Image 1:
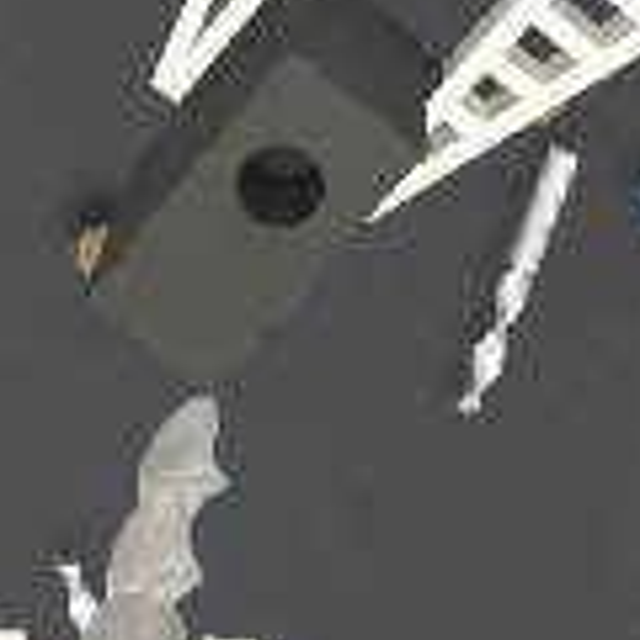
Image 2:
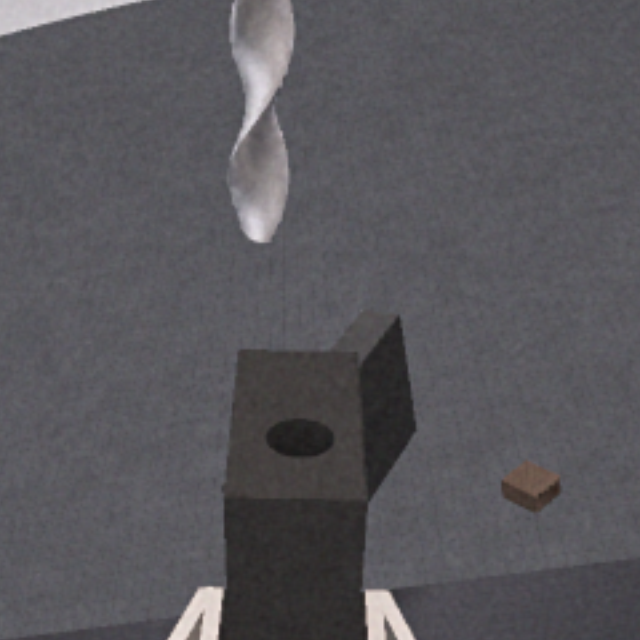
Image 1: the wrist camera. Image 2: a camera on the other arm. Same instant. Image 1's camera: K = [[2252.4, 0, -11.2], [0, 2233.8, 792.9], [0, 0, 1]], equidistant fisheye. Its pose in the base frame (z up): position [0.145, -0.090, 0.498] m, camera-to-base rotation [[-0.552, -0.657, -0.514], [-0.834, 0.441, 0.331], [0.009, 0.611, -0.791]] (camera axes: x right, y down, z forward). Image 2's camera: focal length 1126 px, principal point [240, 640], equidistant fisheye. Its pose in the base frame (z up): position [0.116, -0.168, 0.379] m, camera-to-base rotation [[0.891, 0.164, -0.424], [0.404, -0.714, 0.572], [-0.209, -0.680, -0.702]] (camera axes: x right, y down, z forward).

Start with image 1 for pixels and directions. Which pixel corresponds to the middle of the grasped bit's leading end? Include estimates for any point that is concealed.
[196, 432]

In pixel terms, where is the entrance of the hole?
[279, 187]

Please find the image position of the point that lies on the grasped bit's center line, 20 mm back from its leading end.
[170, 521]

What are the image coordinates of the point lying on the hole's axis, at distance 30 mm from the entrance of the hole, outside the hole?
[262, 290]

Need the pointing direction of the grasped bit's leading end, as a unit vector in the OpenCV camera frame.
[0.19, -0.52, 0.83]

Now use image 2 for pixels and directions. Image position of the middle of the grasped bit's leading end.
[257, 231]

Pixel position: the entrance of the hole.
[300, 437]

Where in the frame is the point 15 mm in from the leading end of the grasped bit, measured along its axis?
[259, 120]

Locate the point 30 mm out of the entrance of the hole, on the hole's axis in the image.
[303, 210]

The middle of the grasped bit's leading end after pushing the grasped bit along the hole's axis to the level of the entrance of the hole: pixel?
[258, 362]

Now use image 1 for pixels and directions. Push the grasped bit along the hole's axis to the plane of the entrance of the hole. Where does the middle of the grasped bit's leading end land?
[213, 355]

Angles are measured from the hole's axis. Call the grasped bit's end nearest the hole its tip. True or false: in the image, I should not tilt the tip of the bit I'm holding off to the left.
False

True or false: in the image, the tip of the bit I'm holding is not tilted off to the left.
True

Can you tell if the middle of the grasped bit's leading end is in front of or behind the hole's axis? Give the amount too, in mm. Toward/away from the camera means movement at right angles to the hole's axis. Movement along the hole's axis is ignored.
18.6 mm behind

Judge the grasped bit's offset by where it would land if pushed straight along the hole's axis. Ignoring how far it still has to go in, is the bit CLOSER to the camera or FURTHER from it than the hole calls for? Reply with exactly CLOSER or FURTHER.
FURTHER

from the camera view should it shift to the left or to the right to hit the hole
to the right

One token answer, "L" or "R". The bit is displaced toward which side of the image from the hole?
L
